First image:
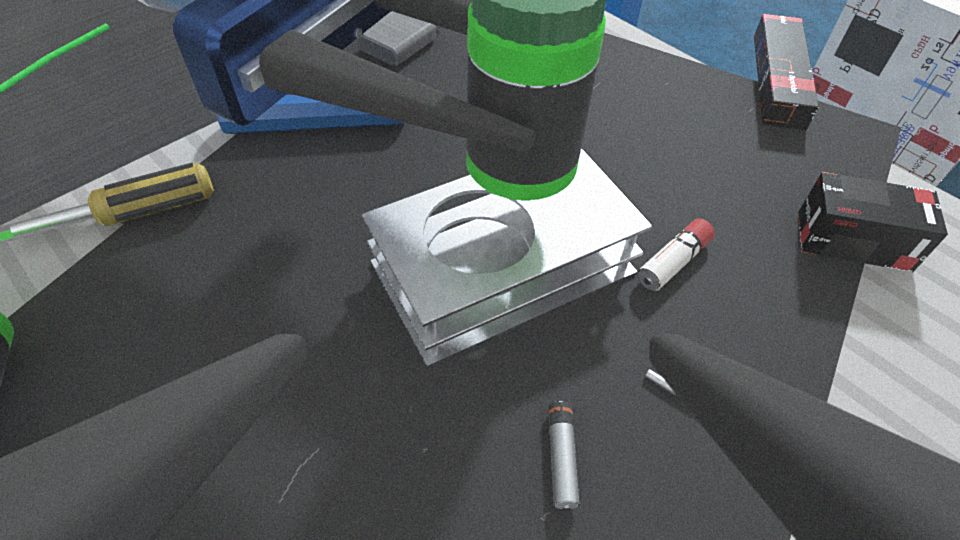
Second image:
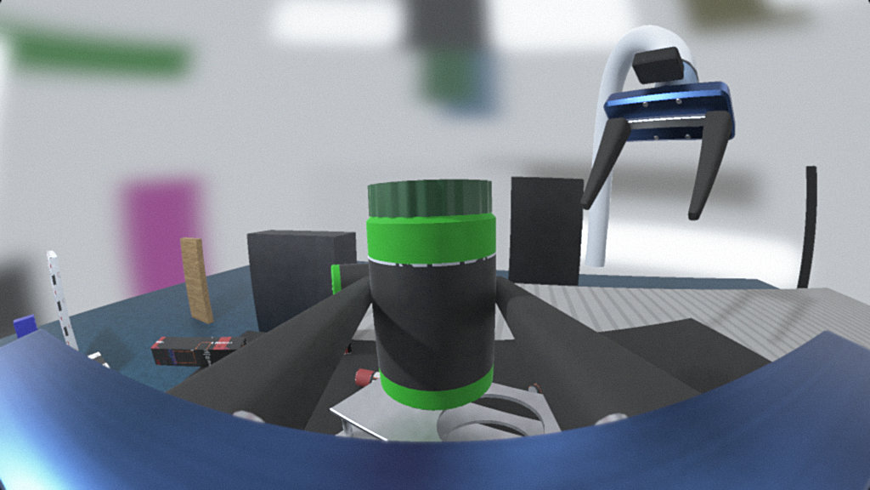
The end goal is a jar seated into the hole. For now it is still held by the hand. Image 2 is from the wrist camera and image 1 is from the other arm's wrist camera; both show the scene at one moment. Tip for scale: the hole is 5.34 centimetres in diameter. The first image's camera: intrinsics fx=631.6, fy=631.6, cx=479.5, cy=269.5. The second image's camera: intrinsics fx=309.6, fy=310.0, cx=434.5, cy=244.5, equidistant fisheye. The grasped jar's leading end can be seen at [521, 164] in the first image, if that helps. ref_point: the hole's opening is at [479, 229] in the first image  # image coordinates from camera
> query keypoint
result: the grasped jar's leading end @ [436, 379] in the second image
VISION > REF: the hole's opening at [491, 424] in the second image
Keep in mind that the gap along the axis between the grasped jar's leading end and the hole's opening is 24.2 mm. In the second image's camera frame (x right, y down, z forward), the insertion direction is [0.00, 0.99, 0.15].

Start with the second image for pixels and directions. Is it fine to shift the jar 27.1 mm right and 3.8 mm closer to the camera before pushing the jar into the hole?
Yes. It's already straight, so go ahead.
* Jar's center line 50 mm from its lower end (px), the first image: [531, 71]
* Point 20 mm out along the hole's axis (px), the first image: [479, 200]
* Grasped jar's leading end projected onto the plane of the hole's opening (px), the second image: [436, 417]
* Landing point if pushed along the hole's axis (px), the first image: [518, 200]
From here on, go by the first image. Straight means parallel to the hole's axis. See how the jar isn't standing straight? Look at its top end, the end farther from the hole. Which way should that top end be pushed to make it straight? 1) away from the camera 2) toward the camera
2
